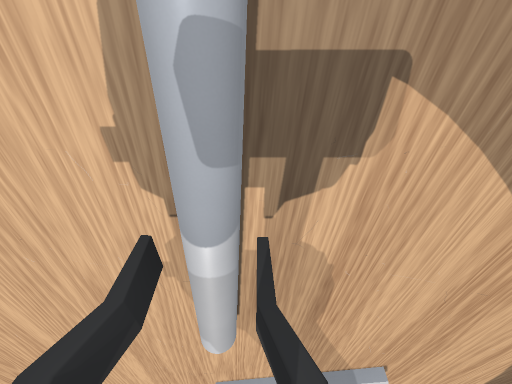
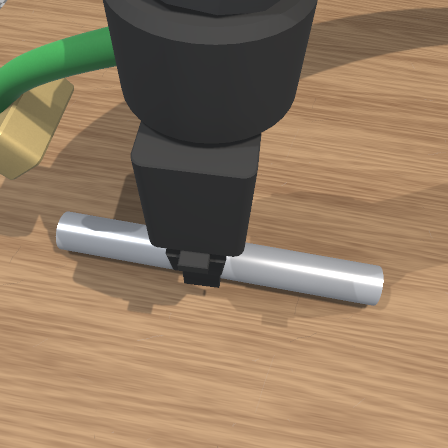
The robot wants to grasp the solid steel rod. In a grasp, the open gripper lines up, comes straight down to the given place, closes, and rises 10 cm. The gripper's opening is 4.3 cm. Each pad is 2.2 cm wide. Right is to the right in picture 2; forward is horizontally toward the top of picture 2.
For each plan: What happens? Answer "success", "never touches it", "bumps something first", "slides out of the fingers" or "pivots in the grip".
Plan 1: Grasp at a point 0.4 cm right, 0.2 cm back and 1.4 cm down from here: success
